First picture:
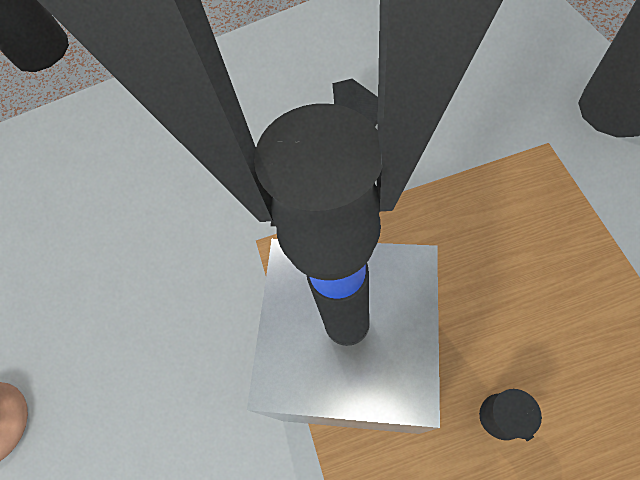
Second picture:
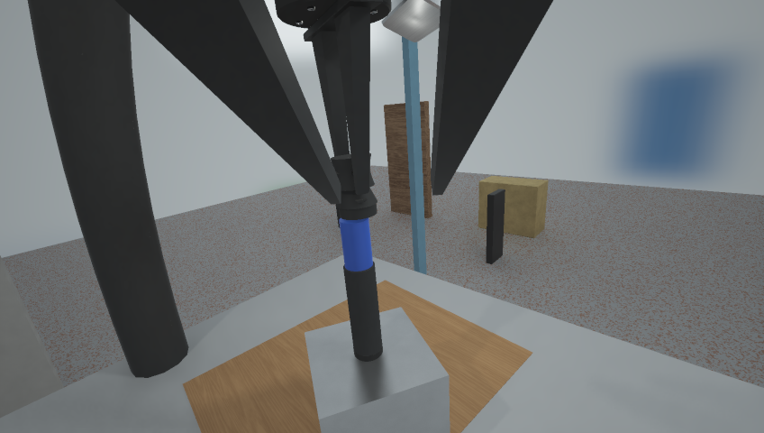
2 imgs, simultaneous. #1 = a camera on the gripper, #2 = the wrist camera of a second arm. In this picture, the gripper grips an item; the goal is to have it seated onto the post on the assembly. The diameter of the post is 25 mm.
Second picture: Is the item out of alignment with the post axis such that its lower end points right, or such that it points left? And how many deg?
1 deg right

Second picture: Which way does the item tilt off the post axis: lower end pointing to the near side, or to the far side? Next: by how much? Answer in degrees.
1 deg to the near side

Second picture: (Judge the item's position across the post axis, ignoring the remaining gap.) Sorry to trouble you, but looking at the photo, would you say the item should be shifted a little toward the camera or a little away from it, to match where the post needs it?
toward

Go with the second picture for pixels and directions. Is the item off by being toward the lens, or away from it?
Away from the lens, 1.7 mm.
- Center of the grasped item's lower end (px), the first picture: (329, 238)
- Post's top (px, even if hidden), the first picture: (329, 229)
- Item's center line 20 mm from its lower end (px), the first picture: (326, 210)
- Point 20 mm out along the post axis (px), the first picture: (324, 202)
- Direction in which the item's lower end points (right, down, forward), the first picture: [0.08, 0.43, 0.90]
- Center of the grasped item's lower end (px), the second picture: (358, 214)
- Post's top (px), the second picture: (353, 218)
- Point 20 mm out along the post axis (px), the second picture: (351, 195)
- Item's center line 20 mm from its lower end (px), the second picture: (355, 191)
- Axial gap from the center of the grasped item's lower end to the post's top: 2.9 mm
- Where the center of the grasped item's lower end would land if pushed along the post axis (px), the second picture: (358, 217)
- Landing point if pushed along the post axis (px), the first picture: (330, 241)
